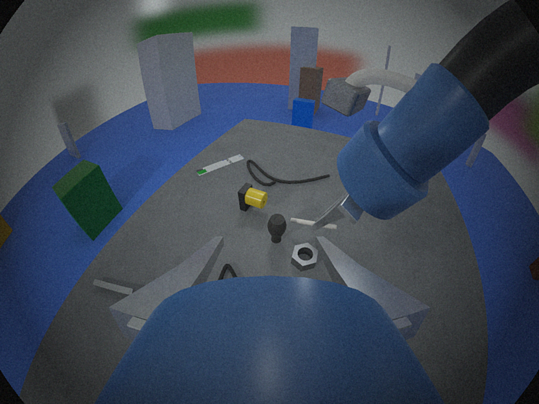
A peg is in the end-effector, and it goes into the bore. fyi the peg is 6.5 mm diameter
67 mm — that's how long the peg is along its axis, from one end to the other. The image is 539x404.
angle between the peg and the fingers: 52°
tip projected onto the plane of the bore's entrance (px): (259, 209)

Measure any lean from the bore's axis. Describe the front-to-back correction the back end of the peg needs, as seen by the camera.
Leaning away from the camera

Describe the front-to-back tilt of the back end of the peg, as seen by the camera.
Leaning toward the camera
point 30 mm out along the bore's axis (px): (281, 209)
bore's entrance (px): (263, 203)

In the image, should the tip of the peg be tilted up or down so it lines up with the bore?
up

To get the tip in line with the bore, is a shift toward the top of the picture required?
yes

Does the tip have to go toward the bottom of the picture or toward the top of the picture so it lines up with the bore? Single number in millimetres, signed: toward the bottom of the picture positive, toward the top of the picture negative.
-11

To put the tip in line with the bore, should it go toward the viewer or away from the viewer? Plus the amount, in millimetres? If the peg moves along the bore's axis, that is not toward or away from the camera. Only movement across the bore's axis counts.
Can't tell exactly from this view: somewhere between 8 mm toward and 12 mm away. A closer look or another angle would help.
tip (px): (291, 219)
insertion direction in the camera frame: [-0.91, -0.30, 0.30]
